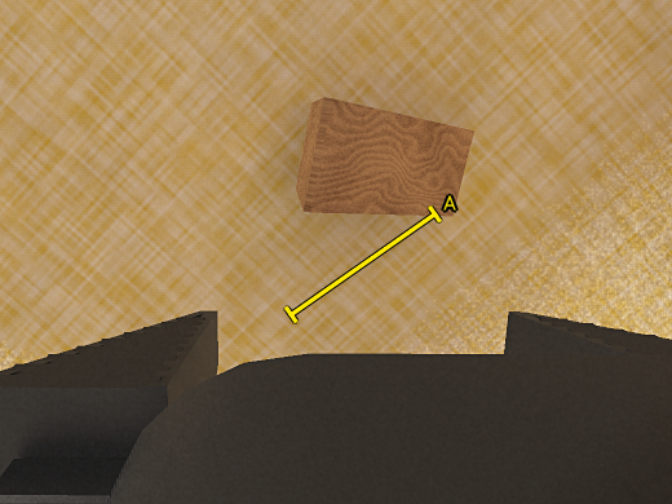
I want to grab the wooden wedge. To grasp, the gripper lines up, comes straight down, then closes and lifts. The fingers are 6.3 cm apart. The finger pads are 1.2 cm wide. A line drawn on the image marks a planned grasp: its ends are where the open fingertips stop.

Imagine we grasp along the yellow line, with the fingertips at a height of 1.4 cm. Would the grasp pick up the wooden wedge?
No.
